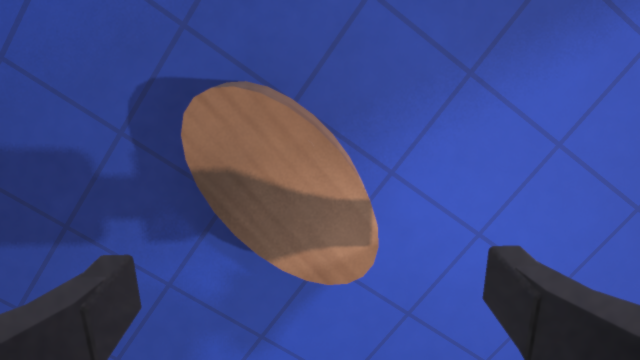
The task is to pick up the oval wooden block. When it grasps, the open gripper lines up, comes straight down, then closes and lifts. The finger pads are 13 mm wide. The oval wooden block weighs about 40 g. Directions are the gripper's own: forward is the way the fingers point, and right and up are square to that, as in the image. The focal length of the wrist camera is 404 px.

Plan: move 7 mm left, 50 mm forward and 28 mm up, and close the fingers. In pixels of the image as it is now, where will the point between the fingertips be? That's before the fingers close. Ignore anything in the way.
(288, 134)

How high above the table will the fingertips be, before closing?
6 mm

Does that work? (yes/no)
yes

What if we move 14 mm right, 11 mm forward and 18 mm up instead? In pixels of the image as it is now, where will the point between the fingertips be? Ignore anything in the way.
(363, 195)

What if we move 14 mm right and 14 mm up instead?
(368, 227)

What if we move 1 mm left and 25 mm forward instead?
(307, 235)

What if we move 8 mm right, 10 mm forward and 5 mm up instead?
(342, 241)

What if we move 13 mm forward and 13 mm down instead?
(313, 291)

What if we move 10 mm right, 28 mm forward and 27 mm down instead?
(344, 303)

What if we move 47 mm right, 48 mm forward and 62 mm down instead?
(427, 345)
